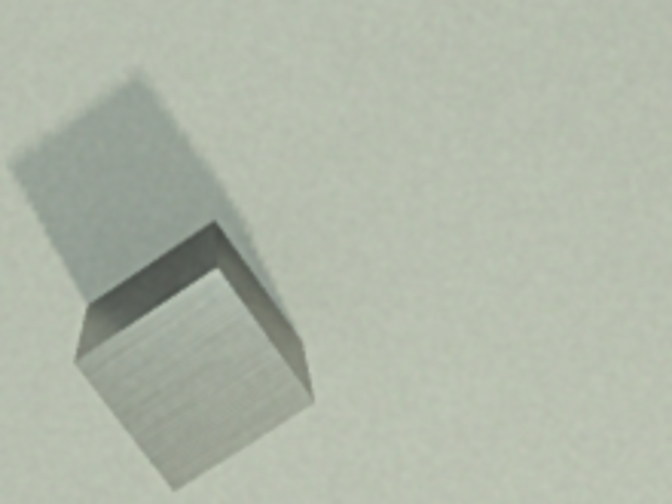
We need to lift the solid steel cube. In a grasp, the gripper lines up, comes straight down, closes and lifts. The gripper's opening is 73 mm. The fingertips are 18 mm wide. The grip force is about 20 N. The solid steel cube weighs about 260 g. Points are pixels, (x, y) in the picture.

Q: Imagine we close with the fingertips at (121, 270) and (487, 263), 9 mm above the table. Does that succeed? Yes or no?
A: No
